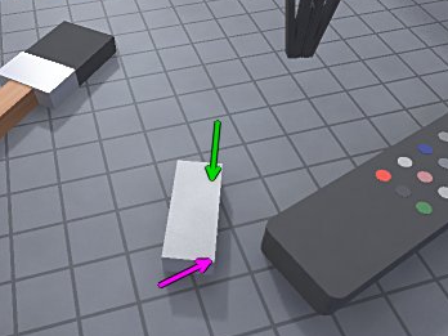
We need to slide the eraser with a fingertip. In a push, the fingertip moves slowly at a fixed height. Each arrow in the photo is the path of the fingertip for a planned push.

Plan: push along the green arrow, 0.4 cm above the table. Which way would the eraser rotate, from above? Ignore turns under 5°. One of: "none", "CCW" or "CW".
none
